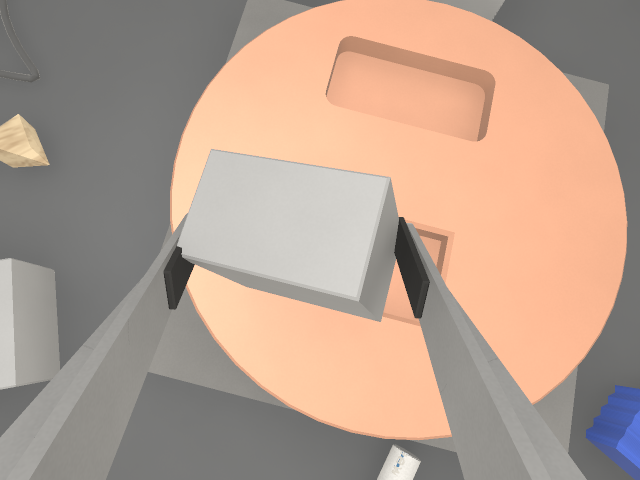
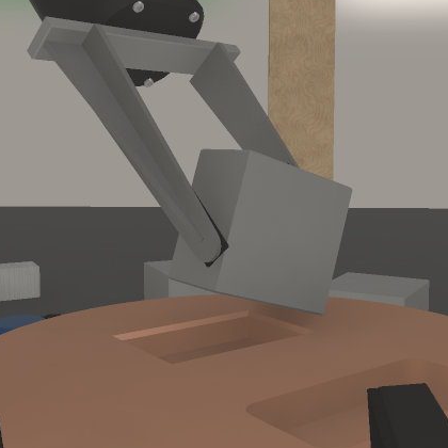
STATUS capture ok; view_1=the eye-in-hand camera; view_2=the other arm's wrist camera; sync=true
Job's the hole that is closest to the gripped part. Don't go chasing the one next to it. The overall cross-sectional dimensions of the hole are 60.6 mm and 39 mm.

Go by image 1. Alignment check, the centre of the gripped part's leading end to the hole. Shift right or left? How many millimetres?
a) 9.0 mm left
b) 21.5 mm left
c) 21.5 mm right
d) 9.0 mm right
c
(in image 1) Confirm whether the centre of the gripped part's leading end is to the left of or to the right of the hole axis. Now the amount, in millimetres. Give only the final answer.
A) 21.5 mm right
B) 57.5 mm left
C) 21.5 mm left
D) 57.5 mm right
C
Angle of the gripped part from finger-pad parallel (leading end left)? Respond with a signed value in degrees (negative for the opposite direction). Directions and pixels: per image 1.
-17
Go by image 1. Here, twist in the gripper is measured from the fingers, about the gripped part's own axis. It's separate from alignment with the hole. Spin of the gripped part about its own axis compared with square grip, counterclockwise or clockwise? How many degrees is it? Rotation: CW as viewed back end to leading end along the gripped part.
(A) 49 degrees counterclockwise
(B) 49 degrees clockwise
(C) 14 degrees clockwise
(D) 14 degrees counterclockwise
C
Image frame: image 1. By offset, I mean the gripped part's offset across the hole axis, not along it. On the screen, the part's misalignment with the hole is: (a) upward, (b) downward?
(b) downward
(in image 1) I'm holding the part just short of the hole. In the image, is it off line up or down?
down
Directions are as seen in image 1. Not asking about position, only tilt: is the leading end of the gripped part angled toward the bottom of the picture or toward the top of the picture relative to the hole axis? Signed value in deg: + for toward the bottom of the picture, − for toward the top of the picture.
4
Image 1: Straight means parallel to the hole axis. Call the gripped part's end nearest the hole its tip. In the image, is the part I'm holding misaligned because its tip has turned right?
Yes
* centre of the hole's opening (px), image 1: (372, 261)
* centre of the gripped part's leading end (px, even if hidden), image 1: (322, 261)
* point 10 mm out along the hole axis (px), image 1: (376, 256)
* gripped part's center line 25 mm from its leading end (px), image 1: (305, 245)
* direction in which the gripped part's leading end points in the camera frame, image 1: [0.24, 0.28, 0.93]
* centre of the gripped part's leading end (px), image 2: (246, 297)
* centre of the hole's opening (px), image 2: (215, 333)
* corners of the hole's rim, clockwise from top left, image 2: (119, 336), (247, 311), (308, 331), (173, 361)
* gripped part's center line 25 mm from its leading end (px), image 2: (261, 237)
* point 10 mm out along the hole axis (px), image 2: (215, 307)
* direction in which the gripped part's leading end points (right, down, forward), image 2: [-0.23, 0.96, -0.12]
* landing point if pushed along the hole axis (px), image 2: (246, 321)
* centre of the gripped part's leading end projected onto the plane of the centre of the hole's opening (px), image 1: (320, 265)
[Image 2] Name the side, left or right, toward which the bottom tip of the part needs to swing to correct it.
right
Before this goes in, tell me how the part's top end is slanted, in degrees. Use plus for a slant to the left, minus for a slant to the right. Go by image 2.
-14°
